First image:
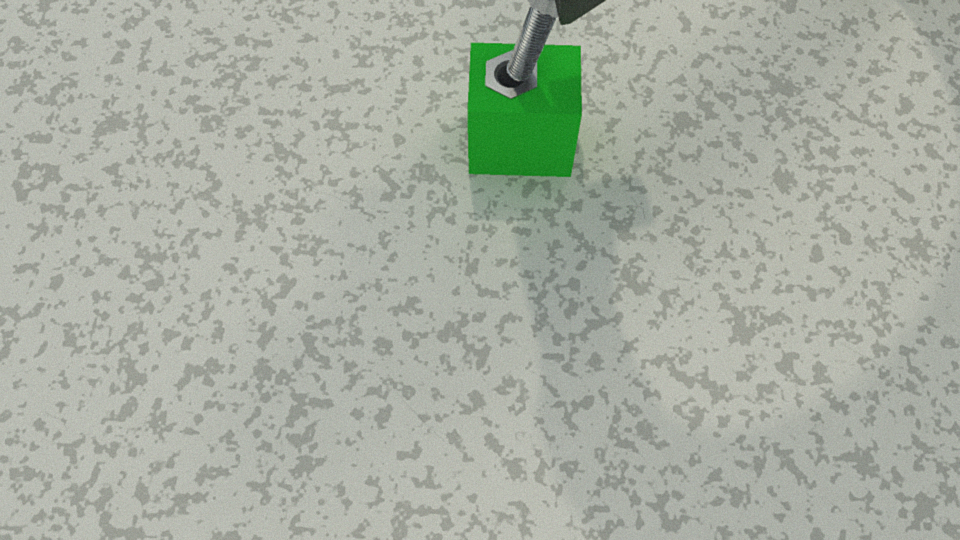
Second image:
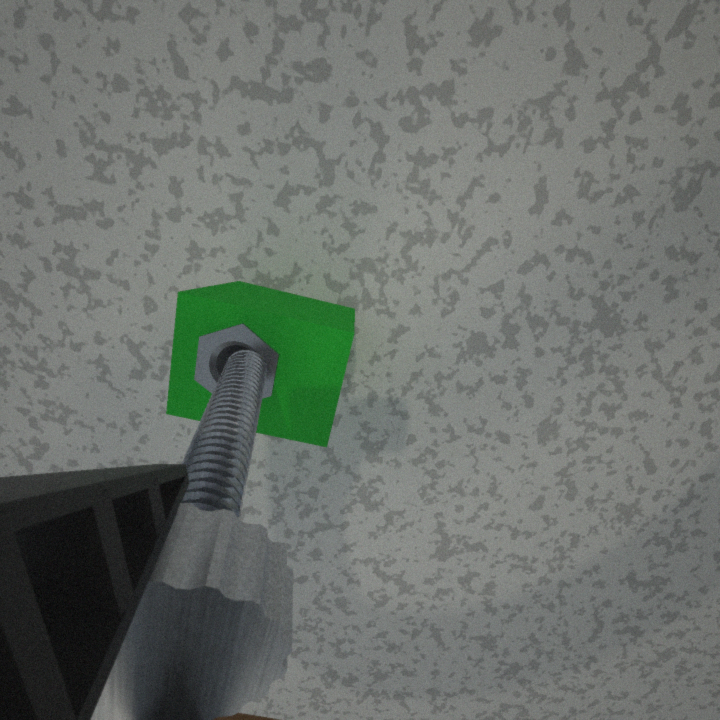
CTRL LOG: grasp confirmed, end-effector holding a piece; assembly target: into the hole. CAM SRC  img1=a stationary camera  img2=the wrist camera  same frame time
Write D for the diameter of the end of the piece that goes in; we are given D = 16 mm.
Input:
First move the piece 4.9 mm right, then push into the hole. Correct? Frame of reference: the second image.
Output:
Not yet. That move goes the wrong way. Tilt the piece's back end 8.3 deg left and 9.0 deg up in the image, pivoting on its leading end. Shift the piece 4.9 mm left. Then slide it straight in.

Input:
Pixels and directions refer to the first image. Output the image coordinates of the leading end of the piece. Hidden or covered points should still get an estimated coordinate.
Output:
[519, 70]

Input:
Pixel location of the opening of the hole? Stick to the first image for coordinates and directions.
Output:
[511, 73]

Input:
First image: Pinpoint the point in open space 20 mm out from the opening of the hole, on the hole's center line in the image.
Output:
[512, 52]

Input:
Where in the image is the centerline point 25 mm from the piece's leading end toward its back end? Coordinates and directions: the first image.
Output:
[528, 48]

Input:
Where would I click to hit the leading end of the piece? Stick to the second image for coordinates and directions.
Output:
[246, 367]

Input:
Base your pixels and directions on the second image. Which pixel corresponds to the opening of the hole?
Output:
[236, 367]

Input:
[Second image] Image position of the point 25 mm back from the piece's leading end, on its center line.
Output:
[236, 400]

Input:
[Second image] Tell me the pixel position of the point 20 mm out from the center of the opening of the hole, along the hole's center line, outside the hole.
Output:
[216, 384]

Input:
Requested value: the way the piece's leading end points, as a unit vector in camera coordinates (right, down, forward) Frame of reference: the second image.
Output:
[-0.16, -0.42, 0.89]

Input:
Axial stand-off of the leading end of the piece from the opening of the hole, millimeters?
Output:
1.7 mm

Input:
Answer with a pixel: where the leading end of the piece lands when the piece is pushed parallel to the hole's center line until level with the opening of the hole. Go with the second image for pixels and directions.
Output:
[248, 366]

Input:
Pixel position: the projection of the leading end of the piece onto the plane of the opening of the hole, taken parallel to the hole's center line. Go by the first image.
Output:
[519, 72]
